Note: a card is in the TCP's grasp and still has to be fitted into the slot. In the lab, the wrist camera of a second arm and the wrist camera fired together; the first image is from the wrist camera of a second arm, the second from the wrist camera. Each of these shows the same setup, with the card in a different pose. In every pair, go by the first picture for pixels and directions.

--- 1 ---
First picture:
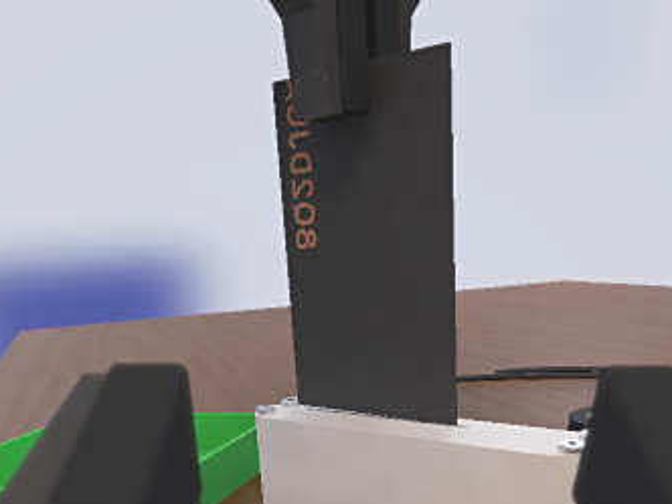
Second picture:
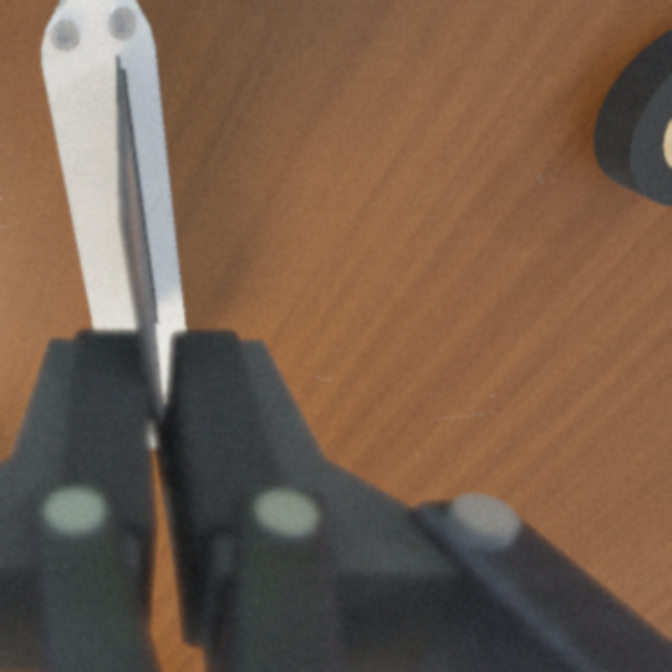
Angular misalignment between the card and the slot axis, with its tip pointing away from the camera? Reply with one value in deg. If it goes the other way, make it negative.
1.5
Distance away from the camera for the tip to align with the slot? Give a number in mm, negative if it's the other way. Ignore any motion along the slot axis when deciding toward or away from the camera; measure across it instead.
-1.8
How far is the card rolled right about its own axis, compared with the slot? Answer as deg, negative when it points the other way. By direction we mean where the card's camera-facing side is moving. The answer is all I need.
0.1
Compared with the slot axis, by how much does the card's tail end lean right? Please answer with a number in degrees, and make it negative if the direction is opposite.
-0.1
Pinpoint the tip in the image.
(371, 414)
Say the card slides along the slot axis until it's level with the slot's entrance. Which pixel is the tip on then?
(371, 416)

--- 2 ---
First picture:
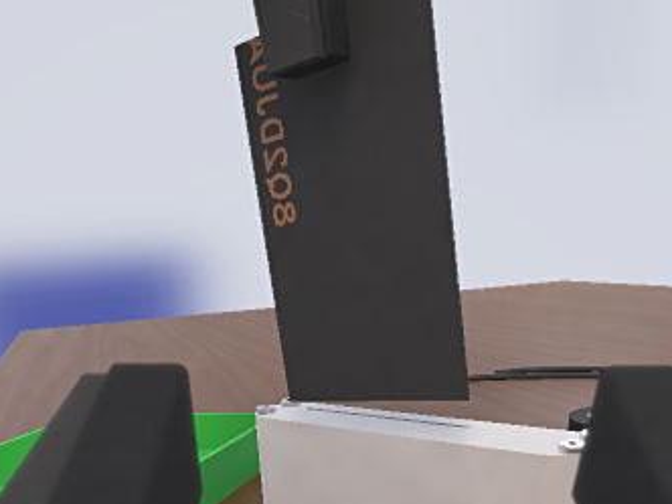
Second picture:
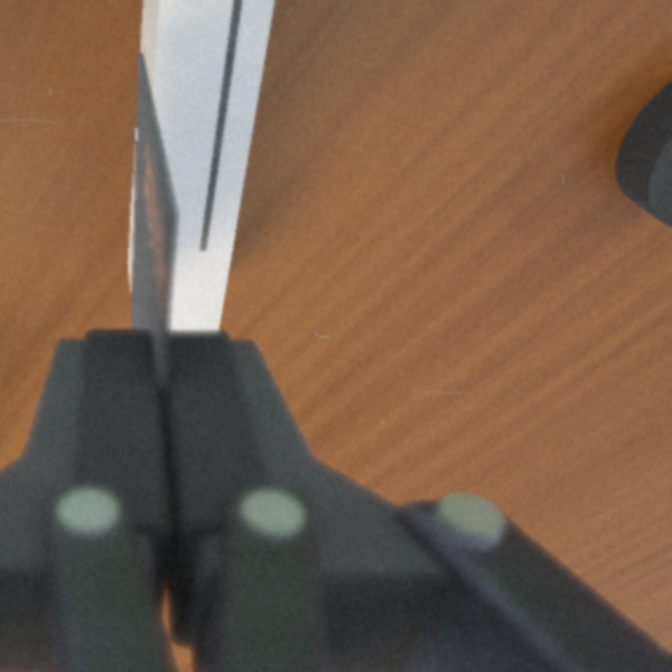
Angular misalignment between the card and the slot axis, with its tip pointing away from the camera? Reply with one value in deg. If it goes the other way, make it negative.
-1.5
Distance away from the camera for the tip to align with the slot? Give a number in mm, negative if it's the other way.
20.2
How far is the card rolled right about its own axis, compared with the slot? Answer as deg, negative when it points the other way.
1.6
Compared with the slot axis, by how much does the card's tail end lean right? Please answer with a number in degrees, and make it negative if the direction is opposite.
-4.5
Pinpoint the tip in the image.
(371, 401)
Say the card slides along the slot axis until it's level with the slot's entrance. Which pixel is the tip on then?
(373, 435)

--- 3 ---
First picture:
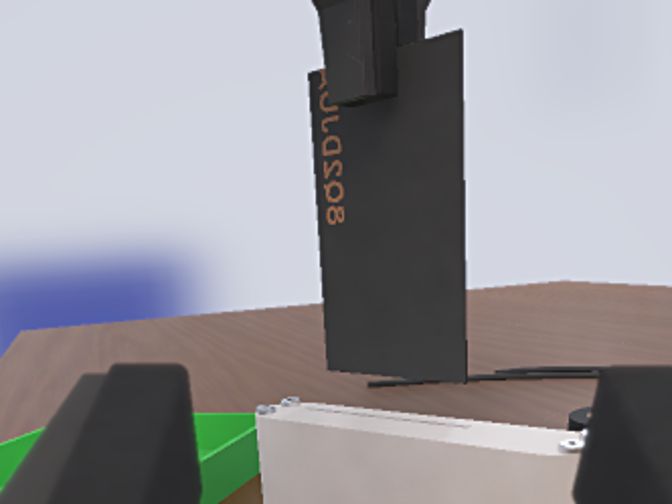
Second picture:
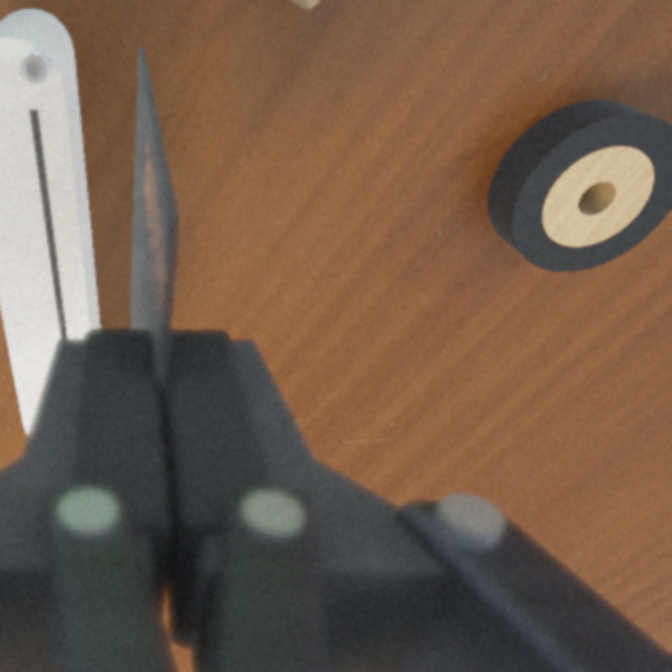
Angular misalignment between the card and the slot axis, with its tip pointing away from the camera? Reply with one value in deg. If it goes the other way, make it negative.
0.0
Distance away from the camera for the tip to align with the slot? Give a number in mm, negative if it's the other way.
-22.6
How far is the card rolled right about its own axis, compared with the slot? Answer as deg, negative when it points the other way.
-4.8
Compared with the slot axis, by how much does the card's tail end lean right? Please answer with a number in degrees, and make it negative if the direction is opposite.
0.0
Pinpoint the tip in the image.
(391, 376)
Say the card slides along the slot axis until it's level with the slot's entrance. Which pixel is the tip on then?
(392, 399)

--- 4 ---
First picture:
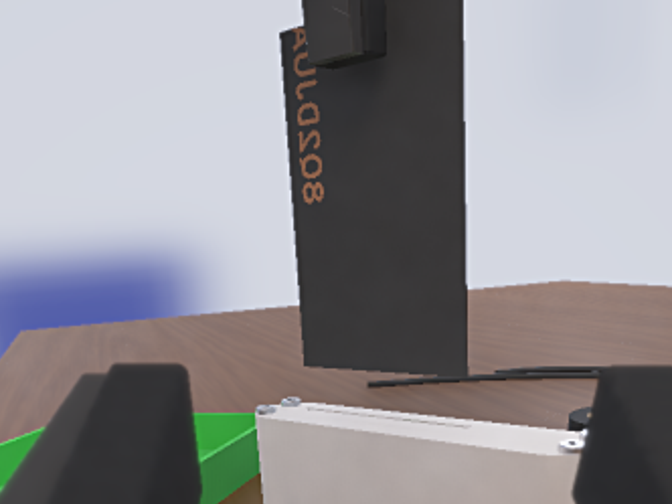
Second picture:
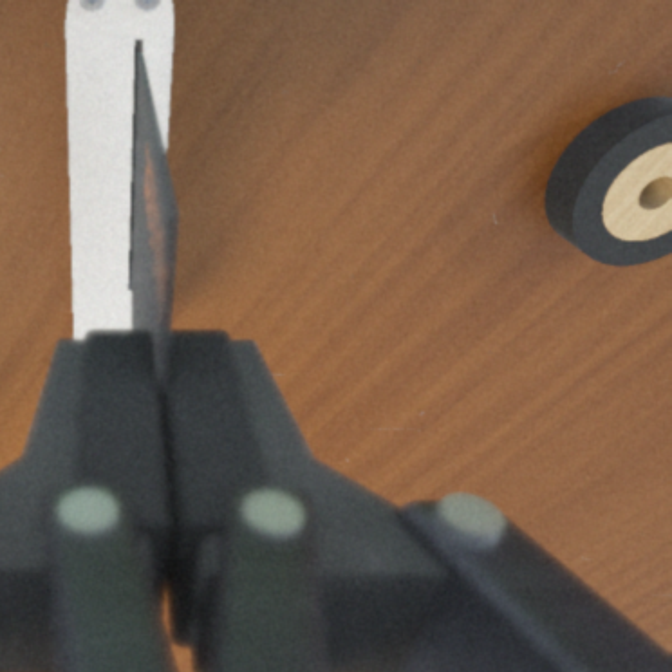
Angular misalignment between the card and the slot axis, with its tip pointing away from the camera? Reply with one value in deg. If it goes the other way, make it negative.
0.0
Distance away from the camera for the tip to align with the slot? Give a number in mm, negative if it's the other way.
0.0
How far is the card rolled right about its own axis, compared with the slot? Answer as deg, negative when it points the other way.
0.0
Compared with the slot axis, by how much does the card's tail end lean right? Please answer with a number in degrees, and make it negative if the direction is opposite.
0.0
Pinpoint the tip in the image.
(379, 371)
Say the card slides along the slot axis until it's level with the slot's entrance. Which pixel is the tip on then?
(381, 417)
